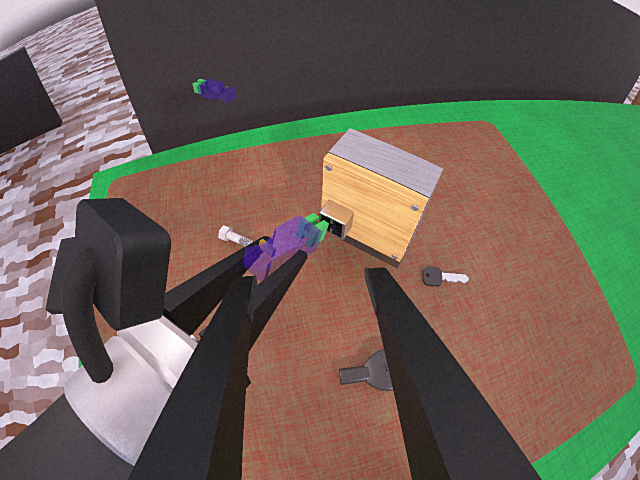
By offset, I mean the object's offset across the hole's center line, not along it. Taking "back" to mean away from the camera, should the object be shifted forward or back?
forward
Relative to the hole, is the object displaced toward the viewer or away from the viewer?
Away from the viewer
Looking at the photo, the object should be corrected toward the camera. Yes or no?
Yes
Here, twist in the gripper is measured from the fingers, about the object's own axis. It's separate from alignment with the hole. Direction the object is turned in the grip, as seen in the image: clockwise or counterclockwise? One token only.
clockwise
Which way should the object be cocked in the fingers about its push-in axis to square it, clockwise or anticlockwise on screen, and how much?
anticlockwise, 15°
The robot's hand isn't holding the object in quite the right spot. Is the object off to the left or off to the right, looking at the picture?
It's off to the left.
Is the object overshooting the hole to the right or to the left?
left
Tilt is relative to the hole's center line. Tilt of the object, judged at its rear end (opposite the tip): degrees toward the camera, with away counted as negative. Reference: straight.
18°
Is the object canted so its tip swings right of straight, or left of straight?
Right
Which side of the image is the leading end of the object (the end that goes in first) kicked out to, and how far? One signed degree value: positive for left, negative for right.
-15°
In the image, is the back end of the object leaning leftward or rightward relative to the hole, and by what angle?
Leftward, 15°
